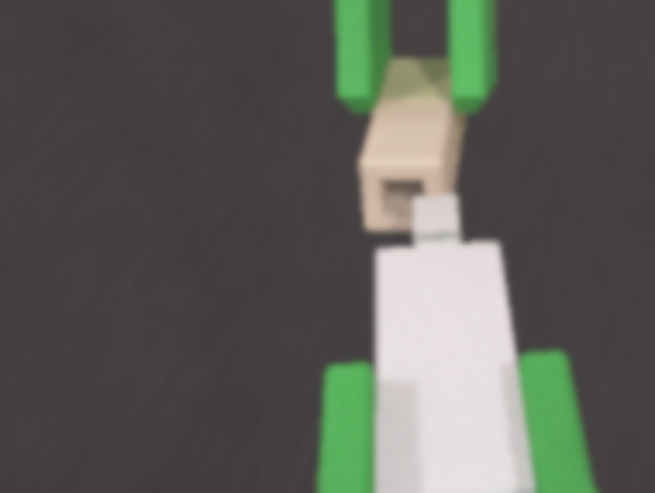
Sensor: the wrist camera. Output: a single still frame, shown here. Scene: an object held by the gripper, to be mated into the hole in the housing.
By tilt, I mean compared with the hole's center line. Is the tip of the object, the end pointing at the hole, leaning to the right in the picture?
No
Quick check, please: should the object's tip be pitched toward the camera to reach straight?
Yes
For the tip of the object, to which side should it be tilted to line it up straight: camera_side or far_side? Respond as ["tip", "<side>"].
["tip", "camera_side"]
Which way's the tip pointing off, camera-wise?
Away from the camera.
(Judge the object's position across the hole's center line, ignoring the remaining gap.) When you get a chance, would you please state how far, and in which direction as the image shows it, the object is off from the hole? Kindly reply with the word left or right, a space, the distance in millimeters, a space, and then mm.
right 4 mm
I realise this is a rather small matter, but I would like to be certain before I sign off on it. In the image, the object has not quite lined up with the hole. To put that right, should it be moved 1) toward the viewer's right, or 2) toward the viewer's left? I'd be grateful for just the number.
2
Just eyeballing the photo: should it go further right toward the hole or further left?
It should go further left.
